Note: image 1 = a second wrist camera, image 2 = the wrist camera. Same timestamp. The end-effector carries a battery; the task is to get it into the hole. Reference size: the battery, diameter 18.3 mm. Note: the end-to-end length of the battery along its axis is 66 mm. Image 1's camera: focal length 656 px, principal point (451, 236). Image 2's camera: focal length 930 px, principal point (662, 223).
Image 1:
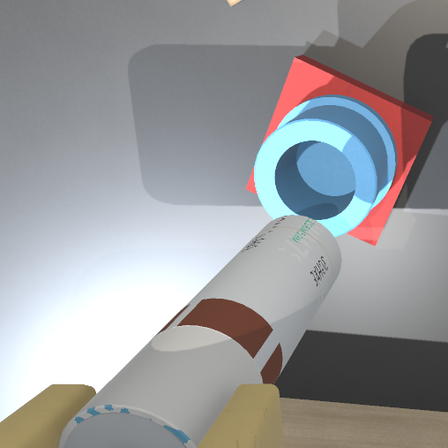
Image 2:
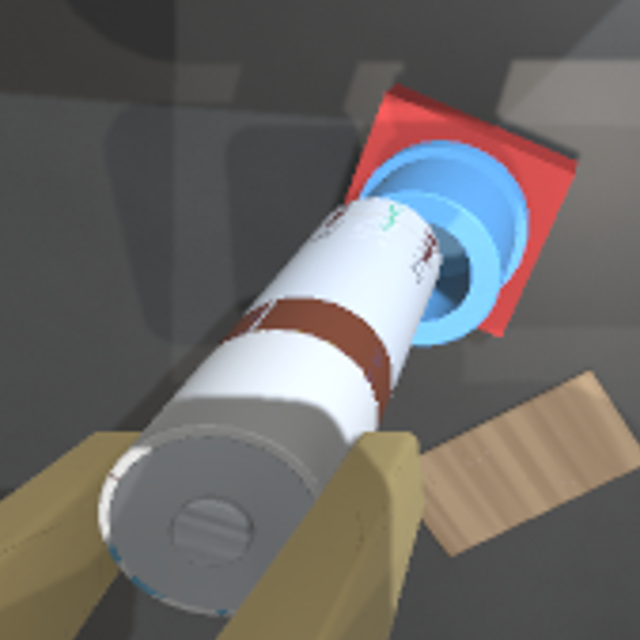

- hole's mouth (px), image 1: (315, 181)
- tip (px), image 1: (299, 255)
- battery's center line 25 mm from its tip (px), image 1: (255, 311)
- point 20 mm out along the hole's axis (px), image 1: (293, 206)
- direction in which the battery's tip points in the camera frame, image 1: [0.09, -0.36, 0.93]
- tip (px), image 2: (378, 256)
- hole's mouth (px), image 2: (416, 271)
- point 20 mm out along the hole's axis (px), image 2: (387, 322)
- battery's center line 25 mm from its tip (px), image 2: (336, 325)
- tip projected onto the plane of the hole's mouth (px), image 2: (409, 212)
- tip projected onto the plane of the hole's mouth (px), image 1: (319, 225)
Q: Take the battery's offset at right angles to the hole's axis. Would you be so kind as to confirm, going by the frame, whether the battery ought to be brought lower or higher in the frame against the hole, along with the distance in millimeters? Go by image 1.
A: Higher, 11 mm
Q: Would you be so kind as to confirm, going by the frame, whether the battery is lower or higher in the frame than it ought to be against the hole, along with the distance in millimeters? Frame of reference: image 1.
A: Lower, 11 mm
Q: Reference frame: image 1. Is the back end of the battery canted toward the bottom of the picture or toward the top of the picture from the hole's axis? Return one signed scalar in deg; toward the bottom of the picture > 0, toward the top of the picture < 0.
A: 2
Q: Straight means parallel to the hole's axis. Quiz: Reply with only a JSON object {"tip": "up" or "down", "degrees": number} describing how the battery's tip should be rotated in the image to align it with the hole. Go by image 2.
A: {"tip": "up", "degrees": 2}
